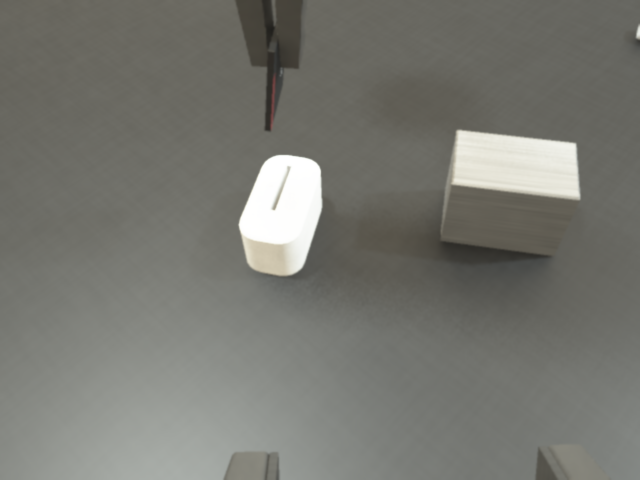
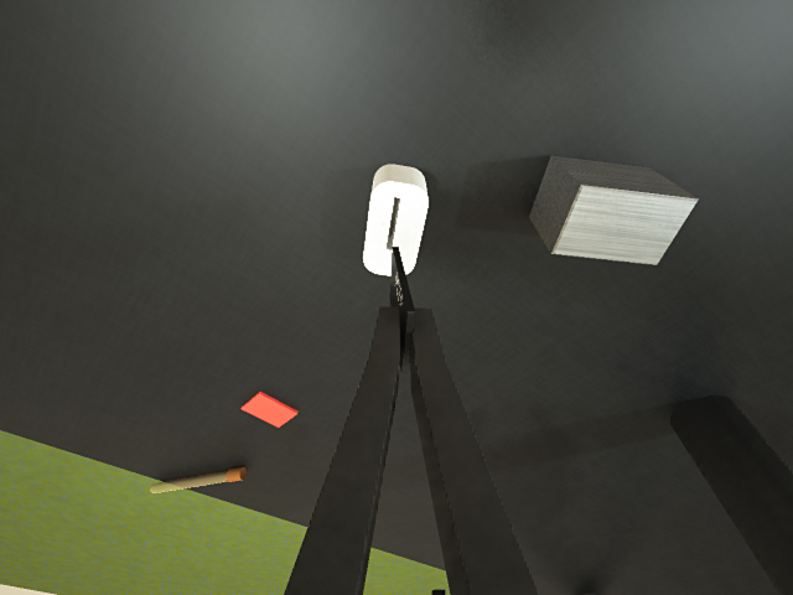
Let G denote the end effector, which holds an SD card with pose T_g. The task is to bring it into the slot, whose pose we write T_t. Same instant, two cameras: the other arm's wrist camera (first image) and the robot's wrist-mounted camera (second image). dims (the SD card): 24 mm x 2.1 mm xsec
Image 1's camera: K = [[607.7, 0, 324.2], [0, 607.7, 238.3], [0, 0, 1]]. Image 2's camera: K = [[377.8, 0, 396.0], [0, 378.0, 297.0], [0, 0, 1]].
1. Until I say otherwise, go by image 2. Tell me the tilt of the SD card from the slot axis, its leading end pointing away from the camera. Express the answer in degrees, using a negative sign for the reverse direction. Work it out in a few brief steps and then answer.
Leading end at [393, 277]
30 mm back along its center line: [406, 340]
If it were straight, that would be at [392, 339]
The difference has a component of 1.3 px farther from the camera
At about 2.64 px/mm, that's 1.3 / 2.64 = 0.5 mm
Its tail end leans asin(0.5 / 30) = 1° that way, so its leading end points closer to the camera
=> -1
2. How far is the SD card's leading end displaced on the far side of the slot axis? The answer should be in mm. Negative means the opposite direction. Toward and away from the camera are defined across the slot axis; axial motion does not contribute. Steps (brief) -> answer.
Image 2: leading end at [393, 277], slot at [392, 225]
Image 1: leading end at [274, 107], slot at [281, 187]
Let g be the gap along the axis, d the offset away from image 2's camera, and s the offset to the right in image 2
s ≈ 0.9 mm
In image 2 it looks 17.3 mm out along the axis: 0.45 g + 0.89 d - 0.01 s = 17.3
In image 1 it looks 27.2 mm out along the axis: 0.68 g - 0.71 d - 0.18 s = 27.2
Solving: g = 39.6 mm, d = -0.6 mm
=> -0.6
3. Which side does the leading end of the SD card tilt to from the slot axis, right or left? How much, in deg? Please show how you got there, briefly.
Leading end at [393, 277]
30 mm back along its center line: [406, 340]
If it were straight, that would be at [392, 339]
The difference has a component of 14.9 px right
At about 3.64 px/mm, that's 14.9 / 3.64 = 4.1 mm
Its tail end leans asin(4.1 / 30) = 8° that way, so its leading end points left
=> 8° left
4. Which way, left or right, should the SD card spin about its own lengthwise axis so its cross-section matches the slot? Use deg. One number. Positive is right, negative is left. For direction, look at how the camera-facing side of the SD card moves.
6
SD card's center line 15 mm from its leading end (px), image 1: [275, 71]
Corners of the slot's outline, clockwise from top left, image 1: [286, 164], [292, 165], [275, 211], [268, 210]
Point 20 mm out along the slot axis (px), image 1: [276, 150]
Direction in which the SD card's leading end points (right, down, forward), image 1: [-0.11, 0.58, 0.81]
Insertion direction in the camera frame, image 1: [0.03, 0.61, 0.79]
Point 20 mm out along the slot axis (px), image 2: [392, 249]
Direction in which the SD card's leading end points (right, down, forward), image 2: [-0.13, -0.62, 0.77]
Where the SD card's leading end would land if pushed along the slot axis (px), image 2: [395, 223]
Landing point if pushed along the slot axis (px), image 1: [283, 186]
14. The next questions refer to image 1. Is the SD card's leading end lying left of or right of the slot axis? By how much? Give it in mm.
1.0 mm right
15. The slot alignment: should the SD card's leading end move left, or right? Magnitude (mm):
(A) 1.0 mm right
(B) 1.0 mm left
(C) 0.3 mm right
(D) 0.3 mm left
B
